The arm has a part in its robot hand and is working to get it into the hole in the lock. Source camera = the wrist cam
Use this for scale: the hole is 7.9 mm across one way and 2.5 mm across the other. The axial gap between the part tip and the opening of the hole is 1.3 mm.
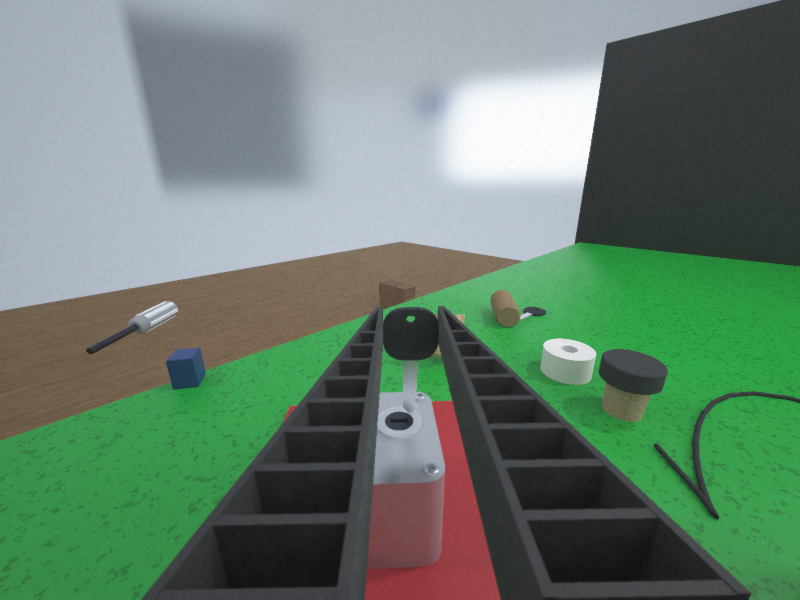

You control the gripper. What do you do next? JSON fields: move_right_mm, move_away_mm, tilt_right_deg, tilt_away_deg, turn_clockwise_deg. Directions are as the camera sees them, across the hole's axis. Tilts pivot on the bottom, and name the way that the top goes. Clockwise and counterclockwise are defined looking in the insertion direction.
{"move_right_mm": -5.4, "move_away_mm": -5.4, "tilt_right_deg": 0, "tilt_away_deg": 0, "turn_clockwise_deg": -2}
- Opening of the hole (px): [399, 420]
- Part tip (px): [410, 411]
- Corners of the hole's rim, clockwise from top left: [390, 419], [407, 418], [407, 422], [390, 422]
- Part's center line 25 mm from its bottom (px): [410, 364]
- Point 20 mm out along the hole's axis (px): [398, 383]
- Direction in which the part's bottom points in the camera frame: [0.01, 0.94, 0.33]
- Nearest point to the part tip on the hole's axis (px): [399, 418]
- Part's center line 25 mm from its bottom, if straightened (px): [410, 364]
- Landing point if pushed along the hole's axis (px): [410, 413]
